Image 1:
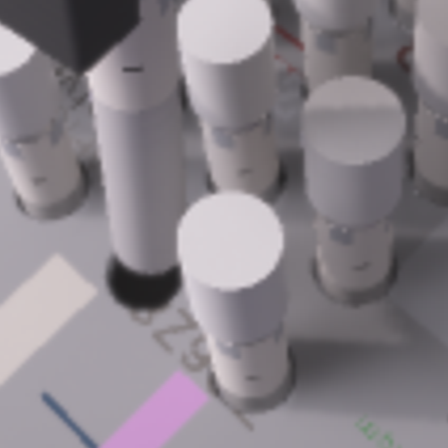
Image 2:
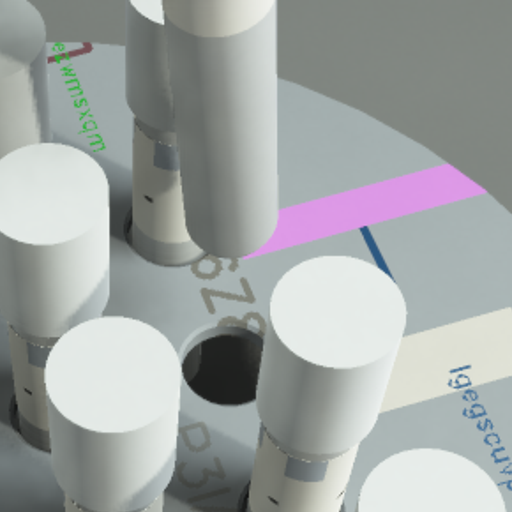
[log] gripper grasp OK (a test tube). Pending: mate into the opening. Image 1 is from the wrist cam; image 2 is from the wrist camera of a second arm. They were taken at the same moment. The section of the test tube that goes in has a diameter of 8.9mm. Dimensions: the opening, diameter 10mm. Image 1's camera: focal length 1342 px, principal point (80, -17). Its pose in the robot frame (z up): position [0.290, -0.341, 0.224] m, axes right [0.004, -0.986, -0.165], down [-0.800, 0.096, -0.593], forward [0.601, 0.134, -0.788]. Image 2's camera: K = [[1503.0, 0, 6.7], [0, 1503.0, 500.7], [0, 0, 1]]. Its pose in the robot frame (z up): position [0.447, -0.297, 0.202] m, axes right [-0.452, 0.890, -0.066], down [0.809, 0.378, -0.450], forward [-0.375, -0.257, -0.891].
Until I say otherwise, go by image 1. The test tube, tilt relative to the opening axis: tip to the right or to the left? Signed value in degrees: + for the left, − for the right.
5

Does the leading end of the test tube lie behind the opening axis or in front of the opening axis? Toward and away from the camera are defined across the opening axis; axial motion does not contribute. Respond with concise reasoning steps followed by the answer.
Image 1: tip at (151, 243), opening at (145, 273)
Image 2: tip at (231, 223), opening at (228, 362)
Let g be the gap along the axis, d the offset away from image 1's camera, and s the offset to the right in image 1
s ≈ 1.7 mm
In image 1 it looks 3.1 mm out along the axis: 0.43 g + 0.9 d - 0.01 s = 3.1
In image 2 it looks 13.5 mm out along the axis: 0.53 g - 0.84 d + 0.06 s = 13.5
Solving: g = 17.5 mm, d = -4.9 mm
Final answer: In front

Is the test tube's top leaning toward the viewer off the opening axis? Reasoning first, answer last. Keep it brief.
Tip at (151, 243)
30 mm back along its center line: (134, 86)
If it were straight, that would be at (114, 110)
The difference has a component of 17.5 px away from the viewer
At about 8.48 px/mm, that's 17.5 / 8.48 = 2.1 mm
Its top leans asin(2.1 / 30) = 4° that way, so its tip points toward the viewer
Final answer: No
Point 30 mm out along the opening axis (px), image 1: (112, 159)
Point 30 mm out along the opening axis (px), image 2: (250, 182)
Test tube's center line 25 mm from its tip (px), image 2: (221, 51)
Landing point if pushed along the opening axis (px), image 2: (220, 322)
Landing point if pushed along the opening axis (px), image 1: (168, 303)

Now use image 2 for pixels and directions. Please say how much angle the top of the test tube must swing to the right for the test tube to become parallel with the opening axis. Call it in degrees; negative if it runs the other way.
5

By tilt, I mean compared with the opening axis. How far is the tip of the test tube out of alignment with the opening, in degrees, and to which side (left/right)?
5 degrees, right
